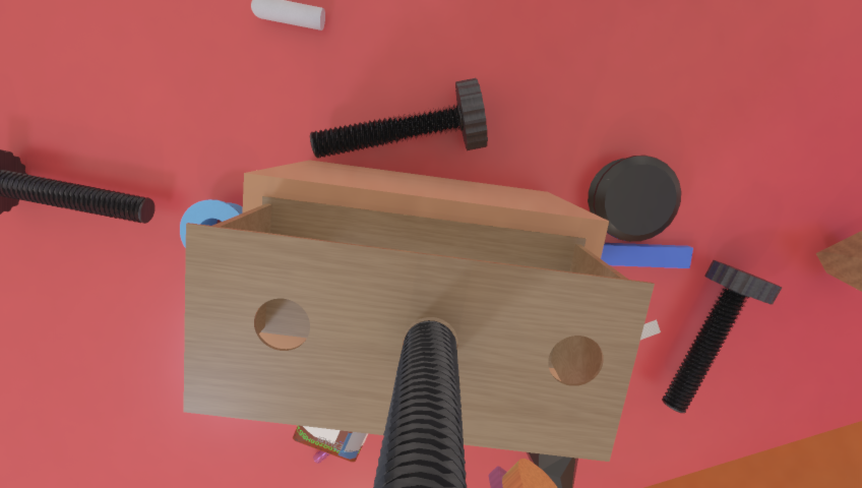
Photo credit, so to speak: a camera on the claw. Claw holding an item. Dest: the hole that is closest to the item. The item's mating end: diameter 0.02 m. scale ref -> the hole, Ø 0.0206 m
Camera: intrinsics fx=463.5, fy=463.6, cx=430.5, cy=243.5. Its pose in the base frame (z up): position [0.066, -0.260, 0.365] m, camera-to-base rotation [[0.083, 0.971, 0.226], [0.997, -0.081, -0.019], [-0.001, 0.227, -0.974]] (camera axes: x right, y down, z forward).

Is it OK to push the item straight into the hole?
Yes. It's lined up and straight, so guide it straight in.
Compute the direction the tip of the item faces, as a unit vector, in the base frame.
[0.03, 0.02, -1.00]
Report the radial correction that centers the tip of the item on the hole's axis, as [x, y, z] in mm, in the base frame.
[0.2, 0.1, 0.0]
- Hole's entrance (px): (430, 343)
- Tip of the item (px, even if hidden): (429, 344)
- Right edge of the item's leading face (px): (454, 344)
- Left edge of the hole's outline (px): (402, 343)
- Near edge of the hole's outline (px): (430, 317)
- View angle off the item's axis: 23.9°
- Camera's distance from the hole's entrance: 17.6 cm
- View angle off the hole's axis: 25.2°
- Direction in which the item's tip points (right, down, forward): [0.03, -0.20, 0.98]
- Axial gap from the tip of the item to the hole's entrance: 1.6 mm
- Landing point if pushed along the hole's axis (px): (429, 342)
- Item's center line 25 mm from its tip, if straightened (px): (429, 379)
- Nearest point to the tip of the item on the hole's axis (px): (430, 345)
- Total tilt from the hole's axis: 2.1°
